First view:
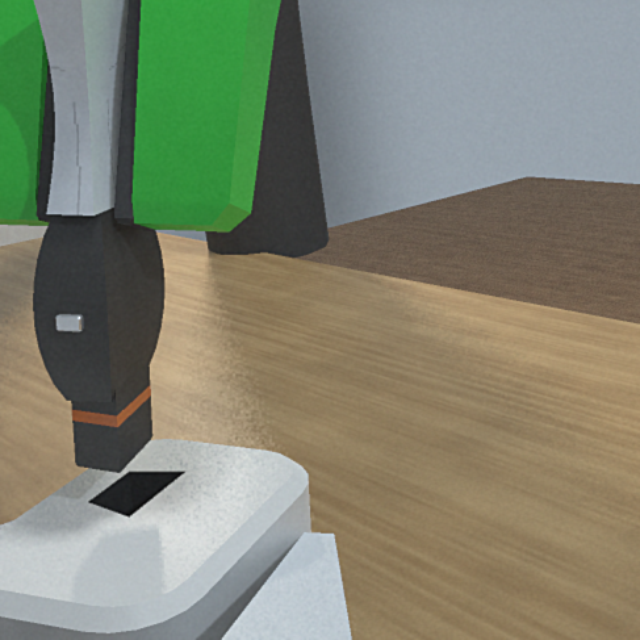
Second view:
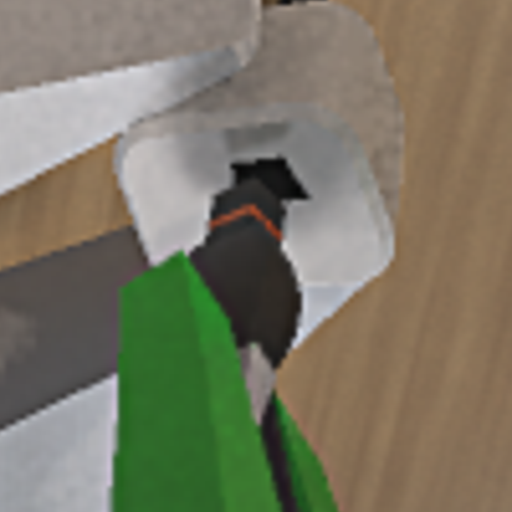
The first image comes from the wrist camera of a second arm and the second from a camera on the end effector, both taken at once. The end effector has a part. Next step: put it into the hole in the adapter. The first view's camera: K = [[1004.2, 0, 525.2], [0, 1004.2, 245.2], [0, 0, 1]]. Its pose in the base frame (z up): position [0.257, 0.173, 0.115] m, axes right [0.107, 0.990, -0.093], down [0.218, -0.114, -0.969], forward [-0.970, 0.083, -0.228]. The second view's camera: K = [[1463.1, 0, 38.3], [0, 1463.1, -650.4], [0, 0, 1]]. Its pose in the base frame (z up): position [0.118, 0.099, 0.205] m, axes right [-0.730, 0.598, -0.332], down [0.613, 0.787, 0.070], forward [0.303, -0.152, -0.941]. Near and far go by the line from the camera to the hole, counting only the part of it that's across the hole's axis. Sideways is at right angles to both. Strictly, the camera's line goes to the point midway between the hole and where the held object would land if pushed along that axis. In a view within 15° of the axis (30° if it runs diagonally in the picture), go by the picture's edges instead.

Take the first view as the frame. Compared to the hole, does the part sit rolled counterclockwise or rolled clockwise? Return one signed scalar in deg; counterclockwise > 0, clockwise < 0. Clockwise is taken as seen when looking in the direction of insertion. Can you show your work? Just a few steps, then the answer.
Across its tip, its midline runs from [88, 454] to [137, 455]
Matched to the hole, that would run from [91, 452] to [134, 458]
So it's rolled about 14° counterclockwise
Answer: +14

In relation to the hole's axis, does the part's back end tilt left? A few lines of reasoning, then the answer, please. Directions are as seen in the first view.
Tip at [113, 455]
30 mm back along its center line: [87, 22]
If it were straight, that would be at [66, 22]
The difference has a component of 21.6 px right
At about 17.01 px/mm, that's 21.6 / 17.01 = 1.3 mm
Its back end leans asin(1.3 / 30) = 2° that way, so its tip points left
Answer: No

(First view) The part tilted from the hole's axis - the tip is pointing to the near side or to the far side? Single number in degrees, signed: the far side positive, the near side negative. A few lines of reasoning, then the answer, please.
If it were straight, the part would be seen about 66° from end-on
It's seen about 67° from end-on
Its back end leans 67 - 66 = 1° to the far side, so its tip points to the near side
Answer: -1
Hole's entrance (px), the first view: [133, 489]
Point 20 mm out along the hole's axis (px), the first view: [106, 221]
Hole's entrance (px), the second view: [264, 181]
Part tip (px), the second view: [245, 201]
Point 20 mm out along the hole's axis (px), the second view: [223, 369]
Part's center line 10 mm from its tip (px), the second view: [231, 292]
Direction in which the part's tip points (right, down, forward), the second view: [0.25, -0.16, 0.95]
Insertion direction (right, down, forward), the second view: [0.30, -0.17, 0.94]
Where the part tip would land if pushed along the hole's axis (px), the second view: [251, 175]
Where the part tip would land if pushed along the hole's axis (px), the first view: [117, 495]

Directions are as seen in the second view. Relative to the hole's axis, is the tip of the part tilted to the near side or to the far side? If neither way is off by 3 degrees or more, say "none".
none
